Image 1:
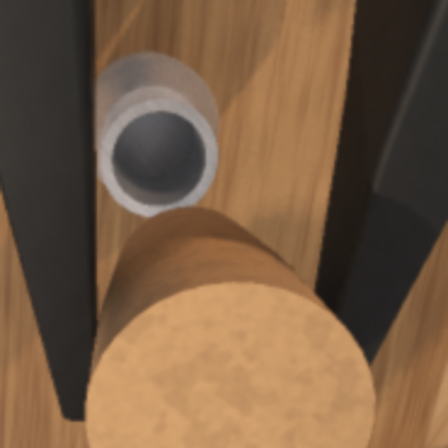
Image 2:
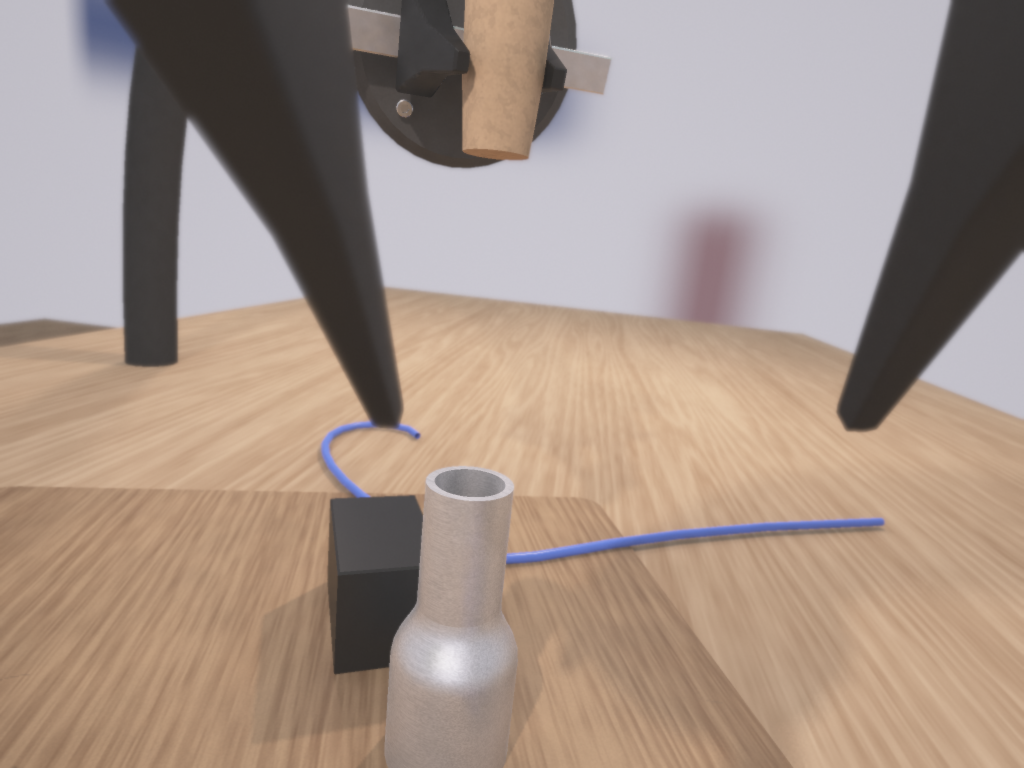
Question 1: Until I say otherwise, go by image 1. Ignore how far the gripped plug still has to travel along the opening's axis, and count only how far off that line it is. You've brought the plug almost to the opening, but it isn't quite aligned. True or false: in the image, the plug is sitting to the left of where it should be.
True
